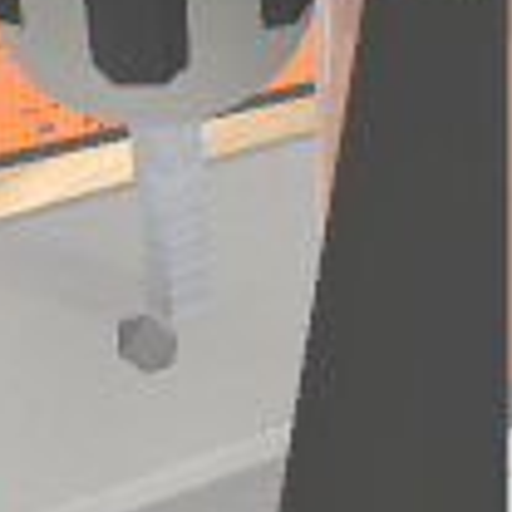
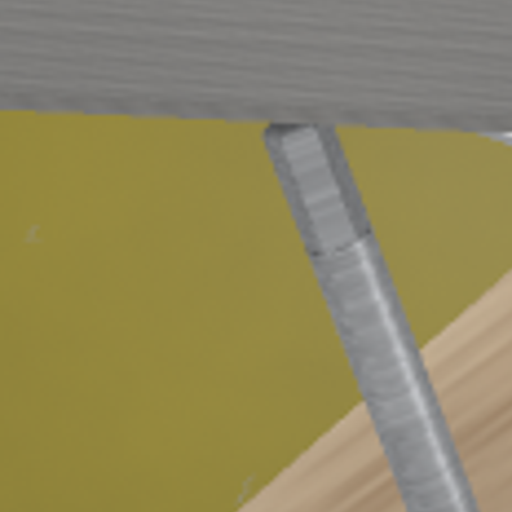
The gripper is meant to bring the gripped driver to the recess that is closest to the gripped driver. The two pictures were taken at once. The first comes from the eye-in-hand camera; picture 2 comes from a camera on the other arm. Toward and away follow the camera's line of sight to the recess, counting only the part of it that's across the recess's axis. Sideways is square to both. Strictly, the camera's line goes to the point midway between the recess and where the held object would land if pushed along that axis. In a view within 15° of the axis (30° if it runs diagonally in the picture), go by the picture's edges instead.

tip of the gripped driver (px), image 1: [179, 296]
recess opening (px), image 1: [146, 343]
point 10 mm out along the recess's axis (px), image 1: [188, 275]
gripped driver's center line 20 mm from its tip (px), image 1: [169, 174]
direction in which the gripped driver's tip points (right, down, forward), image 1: [-0.01, 0.61, 0.79]
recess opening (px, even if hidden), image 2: [329, 81]
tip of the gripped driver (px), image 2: [293, 118]
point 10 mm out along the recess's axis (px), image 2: [323, 212]
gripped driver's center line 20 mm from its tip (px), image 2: [382, 352]
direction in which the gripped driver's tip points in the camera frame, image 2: [-0.32, -0.92, -0.24]
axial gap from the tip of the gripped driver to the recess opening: 3 mm
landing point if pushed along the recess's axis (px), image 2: [295, 74]
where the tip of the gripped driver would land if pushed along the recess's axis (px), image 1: [165, 319]
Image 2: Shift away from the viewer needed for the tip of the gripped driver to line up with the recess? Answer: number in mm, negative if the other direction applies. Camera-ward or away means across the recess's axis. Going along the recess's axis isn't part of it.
-2
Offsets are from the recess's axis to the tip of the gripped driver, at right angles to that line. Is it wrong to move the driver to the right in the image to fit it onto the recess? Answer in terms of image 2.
No
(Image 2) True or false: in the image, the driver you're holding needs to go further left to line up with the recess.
False
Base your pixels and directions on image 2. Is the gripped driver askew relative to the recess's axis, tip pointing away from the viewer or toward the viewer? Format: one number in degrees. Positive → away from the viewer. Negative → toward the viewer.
-3
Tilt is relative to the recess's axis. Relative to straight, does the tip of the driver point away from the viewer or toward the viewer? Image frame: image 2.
toward
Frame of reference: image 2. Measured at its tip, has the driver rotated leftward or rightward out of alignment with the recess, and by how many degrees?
Leftward, 22°
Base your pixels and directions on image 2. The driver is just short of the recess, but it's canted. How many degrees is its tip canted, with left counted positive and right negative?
+22°
